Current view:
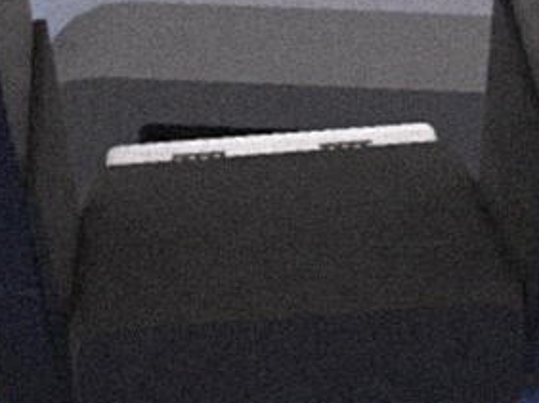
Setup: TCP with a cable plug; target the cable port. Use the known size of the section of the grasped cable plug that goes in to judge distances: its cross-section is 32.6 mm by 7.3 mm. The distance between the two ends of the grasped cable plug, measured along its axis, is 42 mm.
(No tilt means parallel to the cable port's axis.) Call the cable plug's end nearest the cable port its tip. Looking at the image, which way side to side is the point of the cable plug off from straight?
Left
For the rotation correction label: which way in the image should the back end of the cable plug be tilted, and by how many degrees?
Left, 5°
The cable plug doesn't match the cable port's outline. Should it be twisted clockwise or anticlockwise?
clockwise
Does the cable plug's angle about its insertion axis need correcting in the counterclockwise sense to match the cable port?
No.
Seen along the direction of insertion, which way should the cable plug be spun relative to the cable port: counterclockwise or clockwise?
It should be spun clockwise.
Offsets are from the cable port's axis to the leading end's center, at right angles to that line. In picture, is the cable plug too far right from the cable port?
No
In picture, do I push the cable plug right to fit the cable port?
Yes
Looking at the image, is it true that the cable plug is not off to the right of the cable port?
Yes
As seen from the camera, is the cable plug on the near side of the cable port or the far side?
near
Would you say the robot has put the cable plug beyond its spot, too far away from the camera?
No
